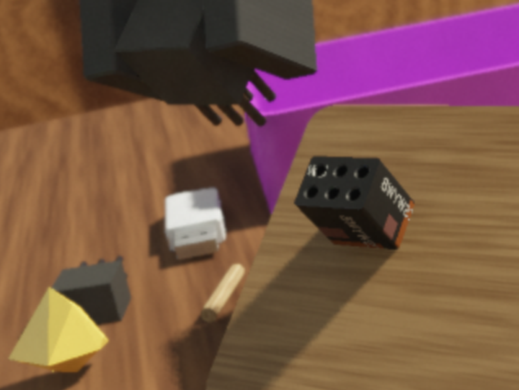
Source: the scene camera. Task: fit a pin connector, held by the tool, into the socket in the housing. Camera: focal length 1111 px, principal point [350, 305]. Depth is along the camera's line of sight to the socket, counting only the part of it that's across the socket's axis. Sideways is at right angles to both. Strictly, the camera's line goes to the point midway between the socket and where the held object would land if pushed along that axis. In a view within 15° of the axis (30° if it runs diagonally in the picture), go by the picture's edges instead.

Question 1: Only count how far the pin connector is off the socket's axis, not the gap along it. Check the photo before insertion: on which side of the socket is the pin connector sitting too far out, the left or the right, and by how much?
The left, 4 mm
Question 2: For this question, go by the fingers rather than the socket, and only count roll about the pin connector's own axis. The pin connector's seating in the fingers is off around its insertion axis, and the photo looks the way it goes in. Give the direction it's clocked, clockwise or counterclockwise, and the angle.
clockwise, 12°
